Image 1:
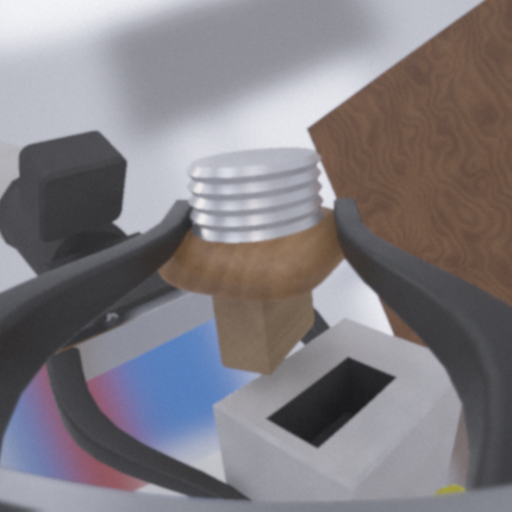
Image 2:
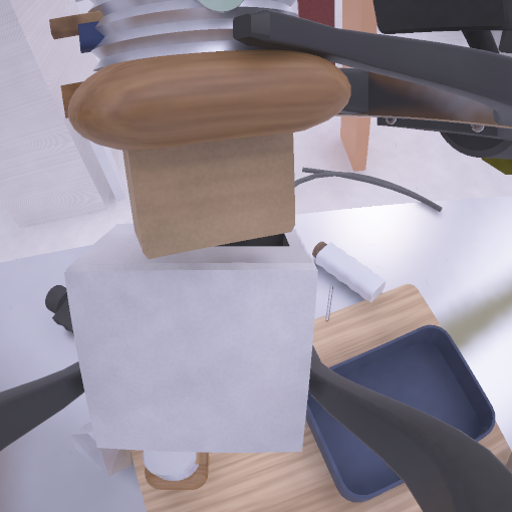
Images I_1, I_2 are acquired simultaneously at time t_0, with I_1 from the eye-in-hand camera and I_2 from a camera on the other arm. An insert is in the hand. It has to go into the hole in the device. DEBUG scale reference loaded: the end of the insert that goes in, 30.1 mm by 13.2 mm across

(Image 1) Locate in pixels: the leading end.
(271, 345)
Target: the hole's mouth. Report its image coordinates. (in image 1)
(334, 398)
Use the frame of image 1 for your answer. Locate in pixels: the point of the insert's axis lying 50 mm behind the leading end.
(254, 159)
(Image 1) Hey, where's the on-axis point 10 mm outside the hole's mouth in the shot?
(335, 367)
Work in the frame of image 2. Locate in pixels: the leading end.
(213, 234)
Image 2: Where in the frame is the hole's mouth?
(221, 238)
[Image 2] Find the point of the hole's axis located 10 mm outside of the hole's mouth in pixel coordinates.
(221, 199)
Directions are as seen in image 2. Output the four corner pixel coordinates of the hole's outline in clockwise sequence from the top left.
(162, 231), (283, 231), (290, 246), (151, 247)
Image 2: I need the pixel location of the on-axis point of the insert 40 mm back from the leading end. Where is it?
(196, 31)
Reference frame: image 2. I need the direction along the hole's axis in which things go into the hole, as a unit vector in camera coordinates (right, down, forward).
[0.00, 0.92, 0.39]
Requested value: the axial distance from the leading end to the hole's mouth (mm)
6.3 mm
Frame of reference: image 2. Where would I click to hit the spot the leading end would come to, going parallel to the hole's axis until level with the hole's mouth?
(214, 264)
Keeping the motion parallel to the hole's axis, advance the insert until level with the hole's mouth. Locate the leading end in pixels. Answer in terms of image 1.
(272, 364)
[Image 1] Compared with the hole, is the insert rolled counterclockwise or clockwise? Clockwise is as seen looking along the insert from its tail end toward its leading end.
counterclockwise
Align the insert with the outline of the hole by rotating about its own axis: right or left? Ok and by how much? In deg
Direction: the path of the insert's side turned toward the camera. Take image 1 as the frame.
left, 19°
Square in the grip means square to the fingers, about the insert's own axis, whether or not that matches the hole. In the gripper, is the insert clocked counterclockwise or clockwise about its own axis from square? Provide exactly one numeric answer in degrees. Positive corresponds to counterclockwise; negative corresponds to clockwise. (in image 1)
-21
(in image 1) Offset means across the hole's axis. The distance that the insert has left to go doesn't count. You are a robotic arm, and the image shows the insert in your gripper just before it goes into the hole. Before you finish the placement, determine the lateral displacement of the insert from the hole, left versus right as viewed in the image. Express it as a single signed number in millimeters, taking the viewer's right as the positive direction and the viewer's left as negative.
-15.7 mm
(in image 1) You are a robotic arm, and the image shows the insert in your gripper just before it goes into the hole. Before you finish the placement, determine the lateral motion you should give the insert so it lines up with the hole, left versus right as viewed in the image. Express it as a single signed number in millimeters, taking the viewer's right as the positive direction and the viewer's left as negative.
+15.7 mm
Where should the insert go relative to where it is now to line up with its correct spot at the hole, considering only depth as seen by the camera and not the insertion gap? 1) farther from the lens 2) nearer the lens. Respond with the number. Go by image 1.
2
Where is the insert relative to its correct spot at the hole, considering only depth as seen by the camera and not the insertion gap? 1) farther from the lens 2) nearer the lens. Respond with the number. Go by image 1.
1
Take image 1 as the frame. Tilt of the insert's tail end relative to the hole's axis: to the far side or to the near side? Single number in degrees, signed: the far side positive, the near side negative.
+7
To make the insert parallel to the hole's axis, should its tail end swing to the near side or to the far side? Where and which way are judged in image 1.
near side
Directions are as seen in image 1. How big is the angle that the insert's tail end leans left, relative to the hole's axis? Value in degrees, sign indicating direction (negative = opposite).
+3
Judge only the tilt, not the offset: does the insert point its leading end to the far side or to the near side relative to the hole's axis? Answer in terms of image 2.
far side
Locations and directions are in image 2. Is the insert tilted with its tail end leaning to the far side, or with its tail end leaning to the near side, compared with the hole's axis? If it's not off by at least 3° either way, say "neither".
near side
